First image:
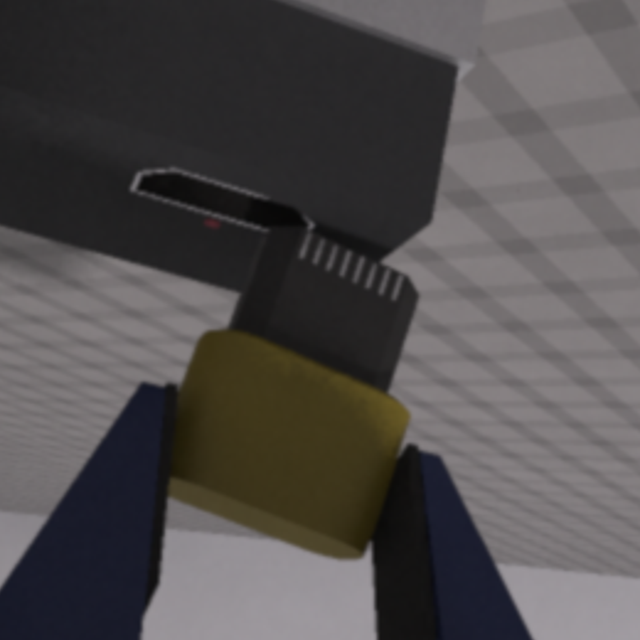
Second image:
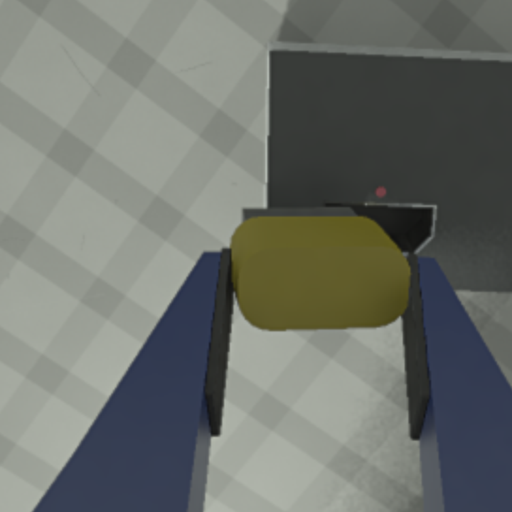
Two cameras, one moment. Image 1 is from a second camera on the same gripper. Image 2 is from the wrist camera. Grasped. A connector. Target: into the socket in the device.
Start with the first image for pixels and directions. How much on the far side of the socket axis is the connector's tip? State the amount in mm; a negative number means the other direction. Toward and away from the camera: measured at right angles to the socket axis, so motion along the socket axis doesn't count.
3.6

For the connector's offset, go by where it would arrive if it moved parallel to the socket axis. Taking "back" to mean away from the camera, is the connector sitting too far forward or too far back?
too far back

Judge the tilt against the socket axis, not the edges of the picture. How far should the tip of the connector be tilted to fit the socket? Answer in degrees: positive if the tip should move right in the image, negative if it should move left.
-8°

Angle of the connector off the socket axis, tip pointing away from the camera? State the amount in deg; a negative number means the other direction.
4

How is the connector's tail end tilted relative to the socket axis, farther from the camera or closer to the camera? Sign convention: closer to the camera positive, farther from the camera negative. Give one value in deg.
4
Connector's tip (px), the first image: [344, 262]
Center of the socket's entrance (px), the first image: [226, 202]
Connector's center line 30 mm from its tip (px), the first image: [271, 475]
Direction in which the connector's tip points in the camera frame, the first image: [0.31, -0.92, 0.24]
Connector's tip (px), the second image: [296, 229]
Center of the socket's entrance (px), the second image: [378, 228]
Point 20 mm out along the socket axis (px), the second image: [387, 253]
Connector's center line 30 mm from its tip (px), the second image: [320, 277]
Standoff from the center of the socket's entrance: 3.2 mm
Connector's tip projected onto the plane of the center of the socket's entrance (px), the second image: [296, 226]
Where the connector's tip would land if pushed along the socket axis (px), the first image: [349, 239]
